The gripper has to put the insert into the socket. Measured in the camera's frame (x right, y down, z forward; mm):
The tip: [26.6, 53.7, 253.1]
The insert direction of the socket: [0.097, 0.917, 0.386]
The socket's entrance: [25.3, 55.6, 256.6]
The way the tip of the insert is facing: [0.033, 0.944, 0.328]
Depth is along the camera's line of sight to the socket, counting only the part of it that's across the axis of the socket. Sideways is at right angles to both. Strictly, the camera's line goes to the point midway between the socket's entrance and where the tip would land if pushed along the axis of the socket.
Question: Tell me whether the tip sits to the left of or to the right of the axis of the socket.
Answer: Right
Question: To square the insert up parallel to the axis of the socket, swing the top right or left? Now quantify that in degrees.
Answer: 3.5° left
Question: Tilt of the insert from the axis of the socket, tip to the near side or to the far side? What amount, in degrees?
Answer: 3.8° to the near side
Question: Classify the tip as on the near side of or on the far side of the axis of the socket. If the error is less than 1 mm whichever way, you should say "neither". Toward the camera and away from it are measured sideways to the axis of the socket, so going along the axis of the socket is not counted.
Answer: Near side
